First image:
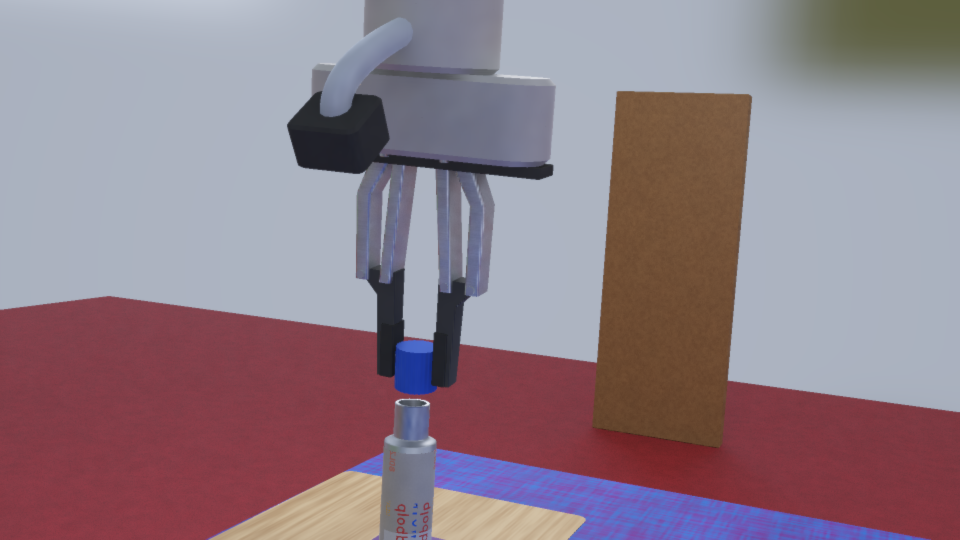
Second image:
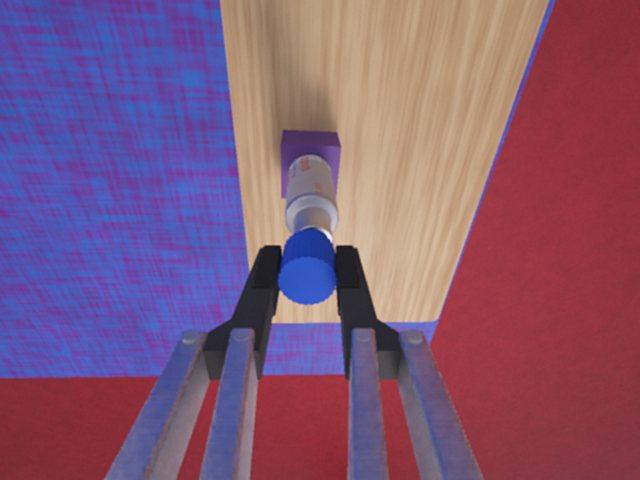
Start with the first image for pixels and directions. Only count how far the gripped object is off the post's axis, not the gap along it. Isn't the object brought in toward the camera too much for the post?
Yes
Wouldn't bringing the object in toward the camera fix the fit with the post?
No
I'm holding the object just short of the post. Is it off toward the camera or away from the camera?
It's off toward the camera.
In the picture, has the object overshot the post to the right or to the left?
It has overshot to the right.
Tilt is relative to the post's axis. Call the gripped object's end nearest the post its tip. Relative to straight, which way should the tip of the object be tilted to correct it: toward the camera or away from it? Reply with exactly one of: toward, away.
toward
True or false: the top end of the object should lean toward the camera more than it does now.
False
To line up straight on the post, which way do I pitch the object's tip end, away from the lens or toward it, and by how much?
Toward the lens, 7°
